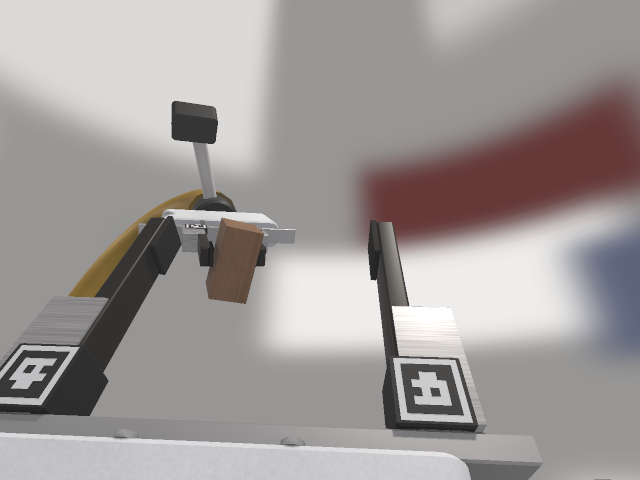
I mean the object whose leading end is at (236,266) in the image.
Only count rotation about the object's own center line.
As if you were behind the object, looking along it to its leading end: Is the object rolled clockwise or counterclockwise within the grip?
Counterclockwise
